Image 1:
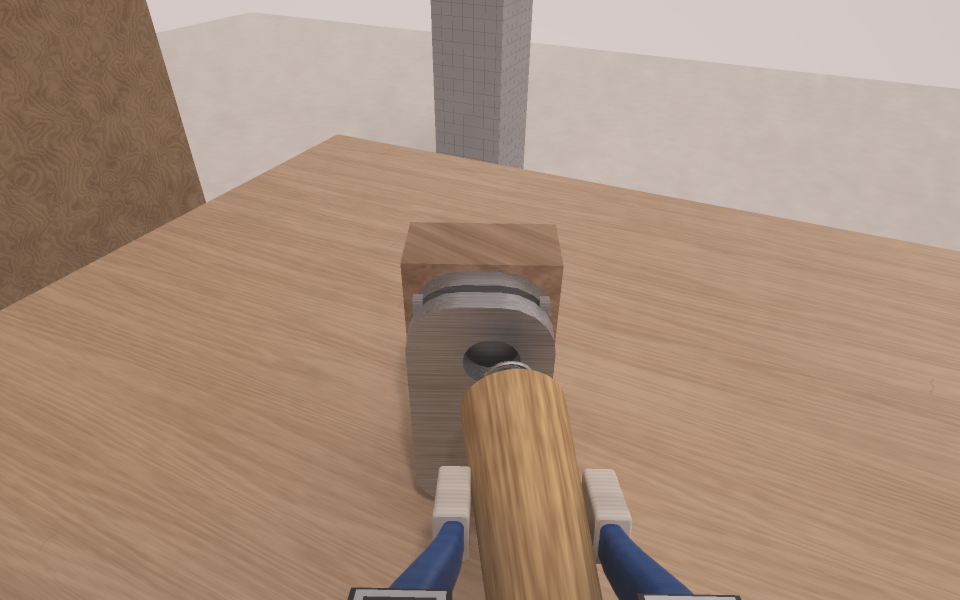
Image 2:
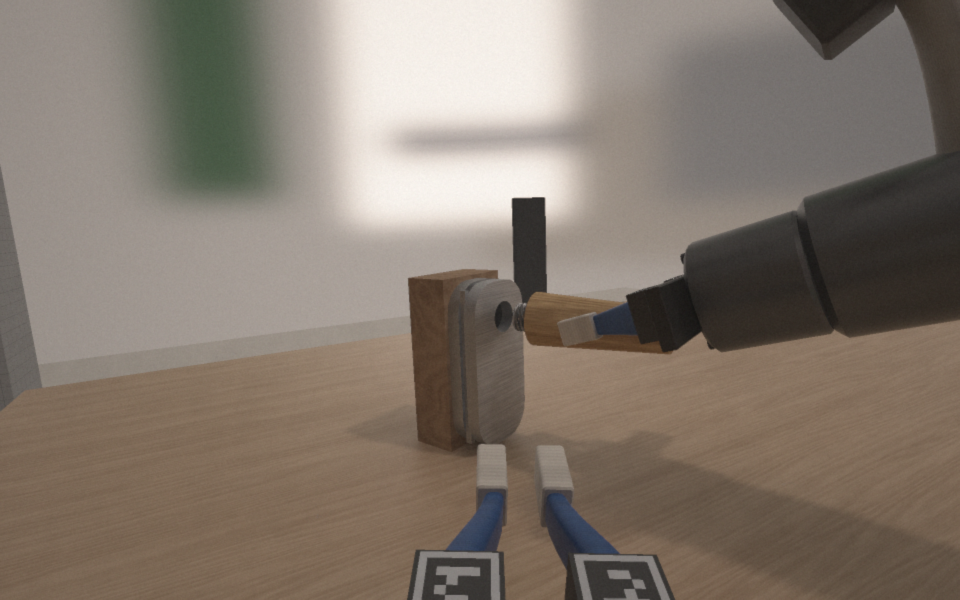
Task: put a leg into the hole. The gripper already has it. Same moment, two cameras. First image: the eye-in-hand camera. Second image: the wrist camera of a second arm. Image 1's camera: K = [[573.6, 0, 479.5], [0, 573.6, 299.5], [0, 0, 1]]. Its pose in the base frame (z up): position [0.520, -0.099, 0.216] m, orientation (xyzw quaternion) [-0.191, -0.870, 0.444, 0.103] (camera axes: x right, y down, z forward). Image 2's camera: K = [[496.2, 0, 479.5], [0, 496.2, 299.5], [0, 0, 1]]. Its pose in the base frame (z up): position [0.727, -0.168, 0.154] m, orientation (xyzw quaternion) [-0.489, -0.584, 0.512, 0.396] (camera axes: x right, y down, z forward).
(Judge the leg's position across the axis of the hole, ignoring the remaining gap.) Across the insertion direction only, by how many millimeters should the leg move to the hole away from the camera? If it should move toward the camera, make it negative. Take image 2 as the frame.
-4.9 mm
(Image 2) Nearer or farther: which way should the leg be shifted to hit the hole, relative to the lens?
Nearer
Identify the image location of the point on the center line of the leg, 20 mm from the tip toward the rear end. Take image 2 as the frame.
[551, 320]
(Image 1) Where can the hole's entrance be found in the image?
[491, 362]
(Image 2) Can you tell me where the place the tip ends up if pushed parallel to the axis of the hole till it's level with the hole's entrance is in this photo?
[509, 315]
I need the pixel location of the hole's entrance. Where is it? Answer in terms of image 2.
[503, 316]
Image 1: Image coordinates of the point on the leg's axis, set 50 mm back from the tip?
[534, 538]
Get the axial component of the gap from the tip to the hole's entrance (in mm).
6.5 mm
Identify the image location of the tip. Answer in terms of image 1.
[508, 379]
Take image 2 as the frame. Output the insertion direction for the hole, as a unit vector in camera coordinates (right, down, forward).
[-0.79, -0.07, 0.61]
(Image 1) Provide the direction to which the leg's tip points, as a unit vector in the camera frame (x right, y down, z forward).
[-0.07, -0.59, 0.80]
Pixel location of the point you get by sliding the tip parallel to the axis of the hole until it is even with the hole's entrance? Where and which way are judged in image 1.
[508, 364]
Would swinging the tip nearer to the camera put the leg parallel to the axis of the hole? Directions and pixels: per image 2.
No
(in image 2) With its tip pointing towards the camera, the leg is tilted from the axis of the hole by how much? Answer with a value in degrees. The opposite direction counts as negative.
5
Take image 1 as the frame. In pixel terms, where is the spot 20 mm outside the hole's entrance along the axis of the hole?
[491, 412]
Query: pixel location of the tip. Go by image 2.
[518, 317]
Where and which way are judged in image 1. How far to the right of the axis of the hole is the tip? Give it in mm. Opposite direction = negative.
4.9
